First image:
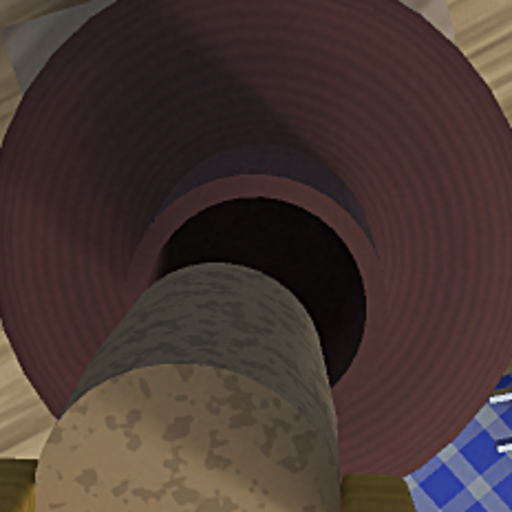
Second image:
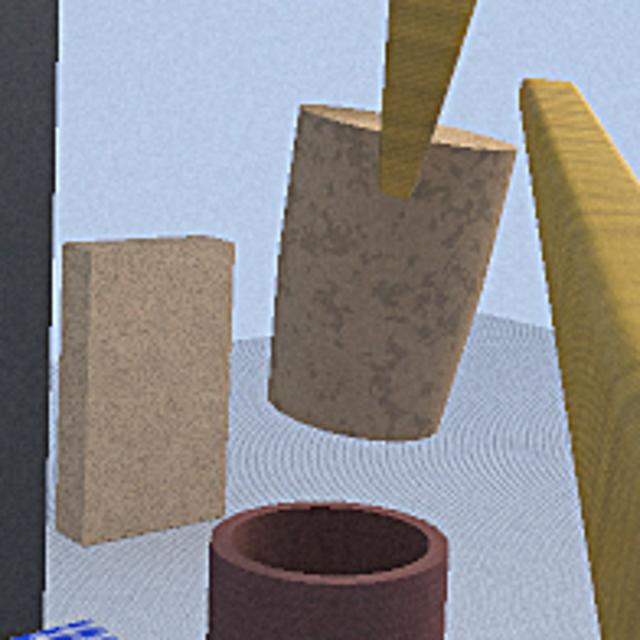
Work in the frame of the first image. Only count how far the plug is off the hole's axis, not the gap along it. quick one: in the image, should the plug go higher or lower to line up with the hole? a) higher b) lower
a
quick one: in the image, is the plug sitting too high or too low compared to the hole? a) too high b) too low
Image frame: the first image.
b
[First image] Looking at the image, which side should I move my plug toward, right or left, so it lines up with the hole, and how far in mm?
Right, 3.6 mm
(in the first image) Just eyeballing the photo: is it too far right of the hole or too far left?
It's too far left.
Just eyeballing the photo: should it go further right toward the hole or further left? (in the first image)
It should go further right.
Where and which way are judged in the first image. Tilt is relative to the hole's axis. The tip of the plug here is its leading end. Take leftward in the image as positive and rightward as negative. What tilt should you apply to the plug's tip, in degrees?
2°
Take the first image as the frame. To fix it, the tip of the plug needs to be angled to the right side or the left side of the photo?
It needs to be angled to the left side.
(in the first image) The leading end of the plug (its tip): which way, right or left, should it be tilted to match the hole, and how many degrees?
Left, 2°
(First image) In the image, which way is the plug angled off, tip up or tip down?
Tip up
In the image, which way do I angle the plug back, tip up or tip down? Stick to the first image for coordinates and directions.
Tip down
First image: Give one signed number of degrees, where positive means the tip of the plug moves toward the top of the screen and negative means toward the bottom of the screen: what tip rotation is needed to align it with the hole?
-8
